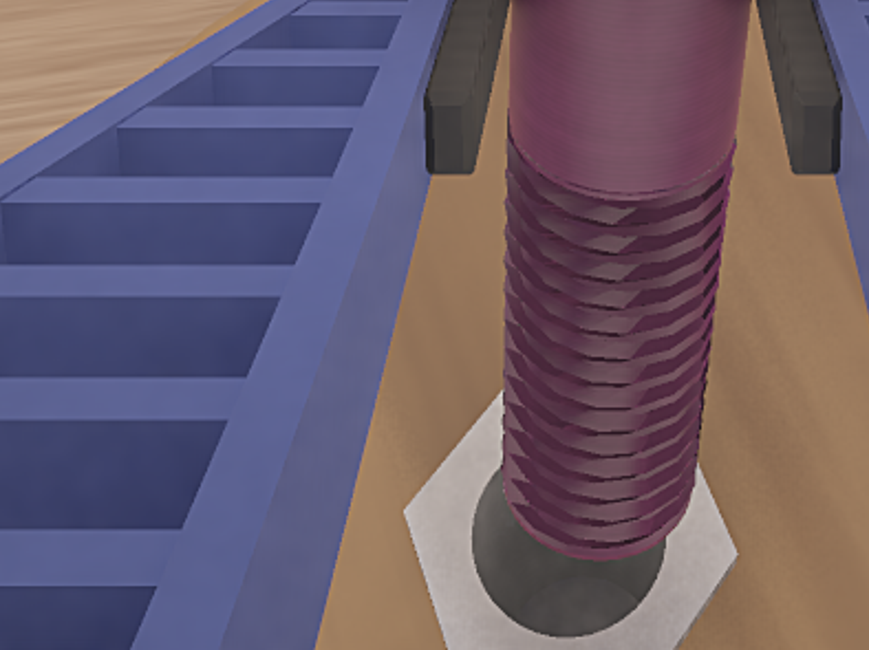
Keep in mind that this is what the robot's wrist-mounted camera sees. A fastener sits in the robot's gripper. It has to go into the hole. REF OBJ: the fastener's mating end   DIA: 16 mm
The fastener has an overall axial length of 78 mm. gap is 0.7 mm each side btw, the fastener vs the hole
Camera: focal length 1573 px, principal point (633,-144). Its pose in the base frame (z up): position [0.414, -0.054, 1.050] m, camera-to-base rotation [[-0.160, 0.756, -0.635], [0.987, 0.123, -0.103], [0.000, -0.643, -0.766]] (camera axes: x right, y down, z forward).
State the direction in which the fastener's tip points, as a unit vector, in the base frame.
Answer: [0.32, 0.00, -0.95]
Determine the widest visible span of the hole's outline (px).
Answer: 204 px
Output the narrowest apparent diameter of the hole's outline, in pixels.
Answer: 193 px
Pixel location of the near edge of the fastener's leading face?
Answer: (607,558)
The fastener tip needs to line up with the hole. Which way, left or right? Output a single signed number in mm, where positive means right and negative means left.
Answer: -3
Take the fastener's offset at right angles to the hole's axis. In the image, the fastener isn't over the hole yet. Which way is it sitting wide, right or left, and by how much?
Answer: Right, 3 mm
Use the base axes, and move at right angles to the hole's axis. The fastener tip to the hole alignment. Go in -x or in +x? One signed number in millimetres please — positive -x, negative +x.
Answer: 0
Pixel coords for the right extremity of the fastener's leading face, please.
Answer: (686,474)
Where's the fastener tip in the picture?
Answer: (598,477)
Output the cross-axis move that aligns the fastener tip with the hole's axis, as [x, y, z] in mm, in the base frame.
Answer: [-0.3, -2.9, 0.0]
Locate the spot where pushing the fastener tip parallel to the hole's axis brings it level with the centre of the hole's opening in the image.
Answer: (601,541)
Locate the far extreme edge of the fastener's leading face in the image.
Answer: (589,404)
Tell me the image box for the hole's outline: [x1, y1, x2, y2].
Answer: [471, 434, 666, 637]
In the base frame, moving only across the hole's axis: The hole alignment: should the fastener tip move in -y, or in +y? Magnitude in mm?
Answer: -y, 3 mm
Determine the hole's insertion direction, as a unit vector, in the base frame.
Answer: [0.00, 0.00, -1.00]
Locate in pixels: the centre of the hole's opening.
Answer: (569,532)
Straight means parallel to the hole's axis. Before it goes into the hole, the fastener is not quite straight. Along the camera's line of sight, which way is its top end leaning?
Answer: Away from the camera
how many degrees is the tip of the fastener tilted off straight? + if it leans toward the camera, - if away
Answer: +18°
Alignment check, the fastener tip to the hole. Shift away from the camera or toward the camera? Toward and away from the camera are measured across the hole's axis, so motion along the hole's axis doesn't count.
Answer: Away
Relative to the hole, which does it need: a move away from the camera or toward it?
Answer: away
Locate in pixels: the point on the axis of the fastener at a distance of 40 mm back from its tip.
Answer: (624,94)
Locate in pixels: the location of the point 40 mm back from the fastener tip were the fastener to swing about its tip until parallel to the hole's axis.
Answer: (586,255)
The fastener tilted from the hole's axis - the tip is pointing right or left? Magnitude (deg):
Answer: Left, 5°
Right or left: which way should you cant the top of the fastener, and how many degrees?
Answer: Left, 5 degrees
